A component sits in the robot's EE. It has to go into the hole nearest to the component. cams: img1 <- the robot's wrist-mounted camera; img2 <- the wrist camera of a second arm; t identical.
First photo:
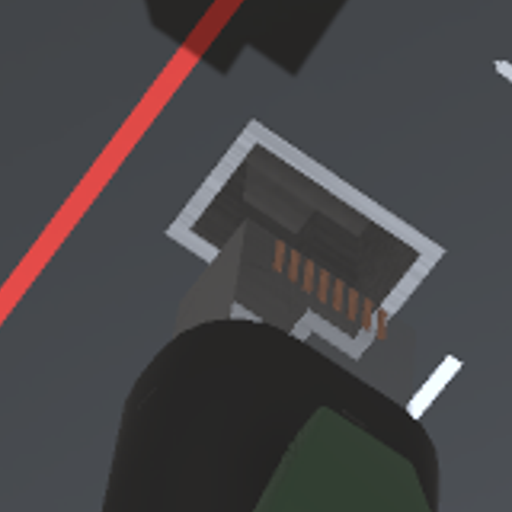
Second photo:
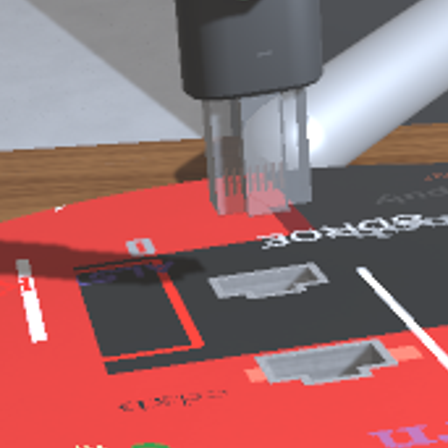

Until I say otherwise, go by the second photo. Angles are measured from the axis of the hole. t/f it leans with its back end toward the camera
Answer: true

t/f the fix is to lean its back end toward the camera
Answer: false
